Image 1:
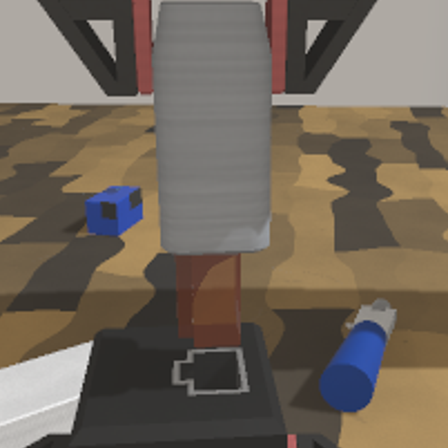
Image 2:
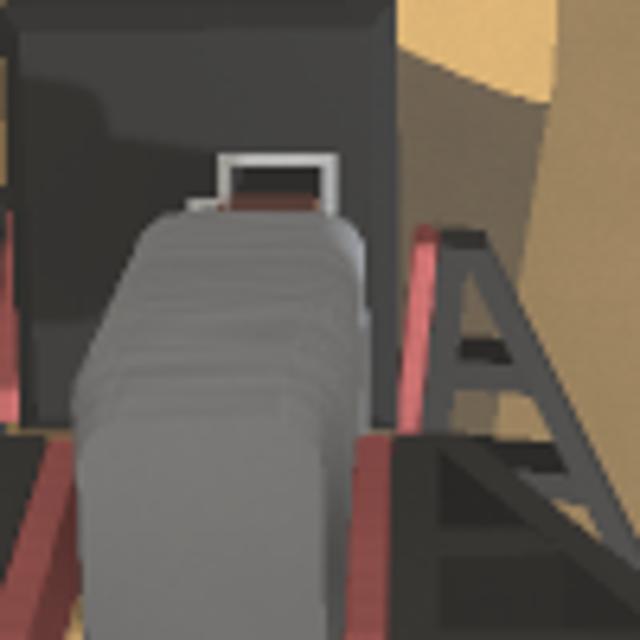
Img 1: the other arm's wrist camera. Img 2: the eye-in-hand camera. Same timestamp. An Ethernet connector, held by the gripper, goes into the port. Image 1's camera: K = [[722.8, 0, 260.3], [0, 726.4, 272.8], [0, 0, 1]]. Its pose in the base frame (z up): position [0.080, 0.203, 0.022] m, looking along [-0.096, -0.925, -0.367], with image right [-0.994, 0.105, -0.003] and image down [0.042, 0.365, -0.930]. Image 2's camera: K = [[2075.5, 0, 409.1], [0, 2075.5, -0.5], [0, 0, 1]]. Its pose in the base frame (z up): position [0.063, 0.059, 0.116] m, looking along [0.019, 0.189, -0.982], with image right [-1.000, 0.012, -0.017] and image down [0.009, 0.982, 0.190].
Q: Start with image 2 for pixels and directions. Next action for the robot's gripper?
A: It's lined up and straight, so guide it straight in.
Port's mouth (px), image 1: [216, 370]
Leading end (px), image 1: [215, 329]
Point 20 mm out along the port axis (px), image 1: [214, 245]
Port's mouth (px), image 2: [278, 243]
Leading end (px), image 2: [271, 272]
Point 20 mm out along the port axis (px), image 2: [256, 337]
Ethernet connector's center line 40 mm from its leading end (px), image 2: [214, 516]
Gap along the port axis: 6.8 mm
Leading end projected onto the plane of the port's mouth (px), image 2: [278, 243]
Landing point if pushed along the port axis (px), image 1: [216, 370]
